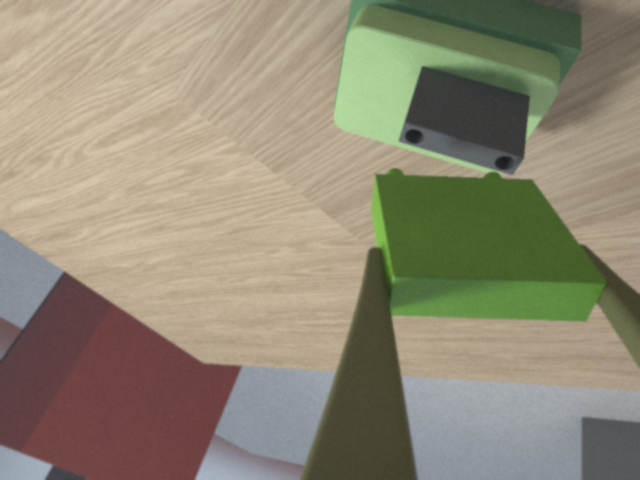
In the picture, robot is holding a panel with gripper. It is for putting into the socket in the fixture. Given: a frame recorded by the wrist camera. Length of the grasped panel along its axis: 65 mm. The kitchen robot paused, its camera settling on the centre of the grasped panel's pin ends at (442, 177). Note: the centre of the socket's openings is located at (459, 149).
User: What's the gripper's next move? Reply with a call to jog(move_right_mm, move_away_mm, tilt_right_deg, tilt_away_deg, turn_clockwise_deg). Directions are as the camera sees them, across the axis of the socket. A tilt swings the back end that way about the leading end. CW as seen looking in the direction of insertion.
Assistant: jog(3.8, -0.1, -17, 19, 7)

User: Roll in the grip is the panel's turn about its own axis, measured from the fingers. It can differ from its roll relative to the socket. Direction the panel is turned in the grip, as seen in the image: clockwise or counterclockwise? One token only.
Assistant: clockwise

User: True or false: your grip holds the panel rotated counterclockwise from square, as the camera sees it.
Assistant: False
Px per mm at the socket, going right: 2.7
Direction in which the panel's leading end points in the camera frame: [0.01, -0.59, 0.81]
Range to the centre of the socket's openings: 19.2 cm
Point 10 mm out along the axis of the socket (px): (455, 168)
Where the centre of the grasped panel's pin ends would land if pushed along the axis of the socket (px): (449, 148)
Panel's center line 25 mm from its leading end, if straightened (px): (430, 230)
